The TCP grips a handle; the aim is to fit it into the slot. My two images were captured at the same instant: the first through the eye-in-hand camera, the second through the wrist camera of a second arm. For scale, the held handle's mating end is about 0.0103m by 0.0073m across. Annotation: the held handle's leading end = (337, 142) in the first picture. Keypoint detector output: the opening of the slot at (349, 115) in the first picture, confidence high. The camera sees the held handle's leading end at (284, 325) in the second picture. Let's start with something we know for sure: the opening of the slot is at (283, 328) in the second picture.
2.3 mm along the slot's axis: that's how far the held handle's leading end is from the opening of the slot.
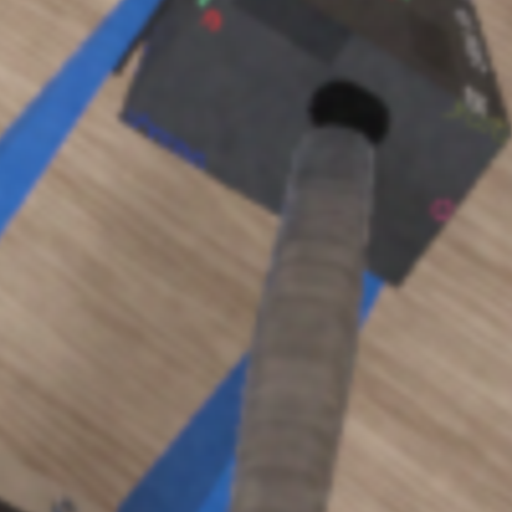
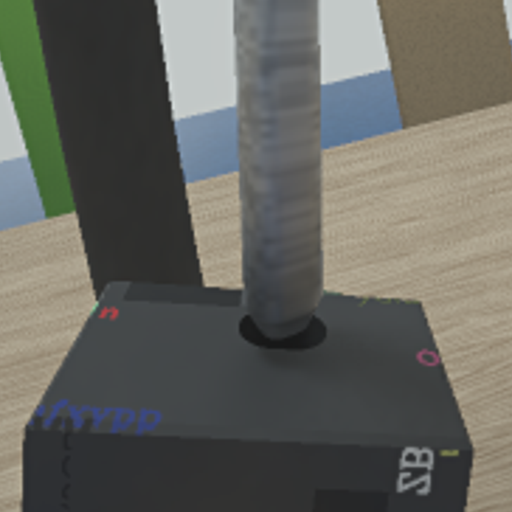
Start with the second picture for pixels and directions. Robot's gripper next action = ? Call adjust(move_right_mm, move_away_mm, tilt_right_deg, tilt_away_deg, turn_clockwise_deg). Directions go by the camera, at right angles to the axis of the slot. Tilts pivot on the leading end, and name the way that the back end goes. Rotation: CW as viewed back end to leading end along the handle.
adjust(-0.2, 3.0, 6, 0, 30)
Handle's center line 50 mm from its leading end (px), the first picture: (293, 412)
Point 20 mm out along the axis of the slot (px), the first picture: (352, 203)
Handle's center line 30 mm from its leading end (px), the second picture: (279, 92)
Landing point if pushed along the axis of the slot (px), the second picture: (282, 342)
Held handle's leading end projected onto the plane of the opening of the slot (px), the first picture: (337, 133)
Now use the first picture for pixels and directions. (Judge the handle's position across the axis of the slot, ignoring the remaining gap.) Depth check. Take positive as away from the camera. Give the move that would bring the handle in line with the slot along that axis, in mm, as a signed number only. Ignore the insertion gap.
-2.5
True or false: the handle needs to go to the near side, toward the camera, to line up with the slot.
True
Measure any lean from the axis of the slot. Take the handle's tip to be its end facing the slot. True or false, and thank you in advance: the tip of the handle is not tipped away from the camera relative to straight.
False
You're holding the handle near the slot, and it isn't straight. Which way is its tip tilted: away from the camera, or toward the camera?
away
